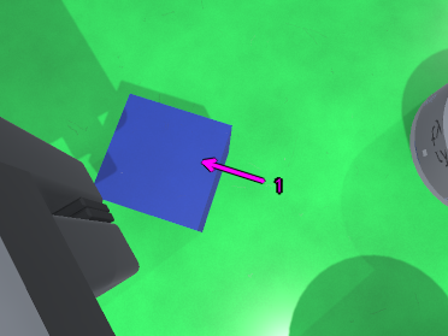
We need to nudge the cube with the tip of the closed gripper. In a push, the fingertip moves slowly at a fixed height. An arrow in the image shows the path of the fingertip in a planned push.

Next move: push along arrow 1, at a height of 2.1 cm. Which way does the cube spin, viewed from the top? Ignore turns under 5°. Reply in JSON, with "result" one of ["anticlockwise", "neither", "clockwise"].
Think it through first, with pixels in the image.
The push goes from [262, 180] to [204, 162].
In the image, it goes mostly left.
The center of mass is at [169, 170].
The push's line passes above the center of mass.
Pushing left, above the center of mass, turns it counterclockwise.
Answer: {"result": "anticlockwise"}
